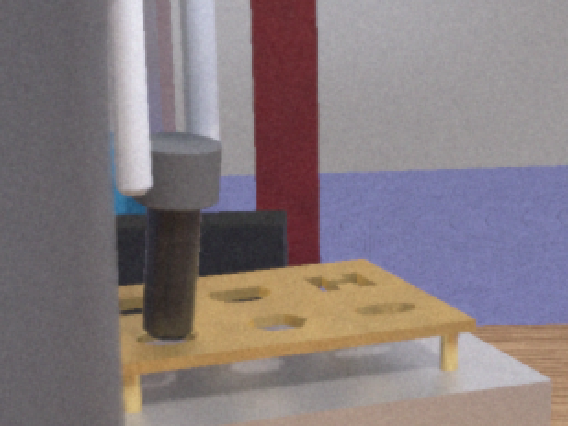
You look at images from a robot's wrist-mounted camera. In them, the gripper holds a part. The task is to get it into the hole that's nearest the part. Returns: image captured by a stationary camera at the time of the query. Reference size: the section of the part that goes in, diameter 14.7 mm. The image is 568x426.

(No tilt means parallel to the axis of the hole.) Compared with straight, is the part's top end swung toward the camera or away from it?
The top end is swung toward the camera.
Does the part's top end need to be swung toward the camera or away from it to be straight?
The top end needs to be swung away from the camera.
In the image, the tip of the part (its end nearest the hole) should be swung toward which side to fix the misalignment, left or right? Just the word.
right
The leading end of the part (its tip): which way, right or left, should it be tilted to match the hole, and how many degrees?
Right, 6°
